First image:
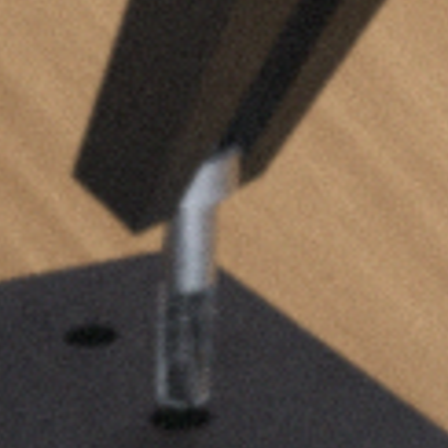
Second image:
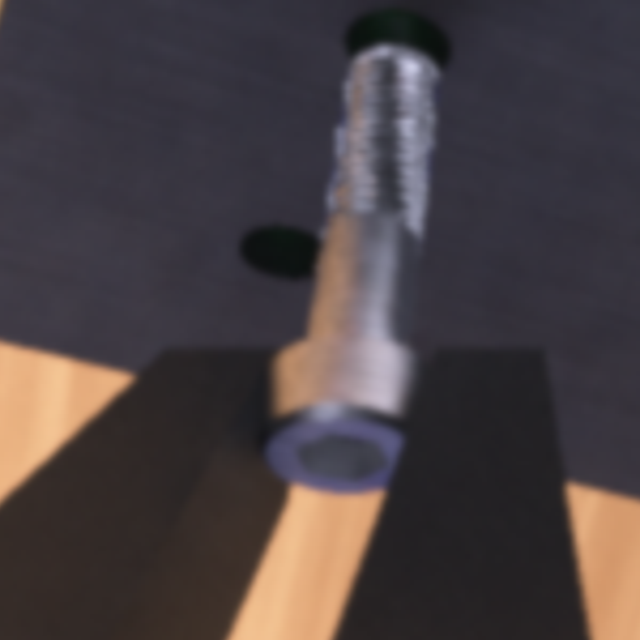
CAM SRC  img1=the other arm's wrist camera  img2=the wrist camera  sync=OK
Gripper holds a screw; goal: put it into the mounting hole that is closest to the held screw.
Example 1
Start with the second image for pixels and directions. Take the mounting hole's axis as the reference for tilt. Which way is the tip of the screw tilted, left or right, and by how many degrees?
Left, 3 degrees
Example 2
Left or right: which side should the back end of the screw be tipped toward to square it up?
Left
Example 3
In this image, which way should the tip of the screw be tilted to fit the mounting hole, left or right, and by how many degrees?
Right, 3 degrees
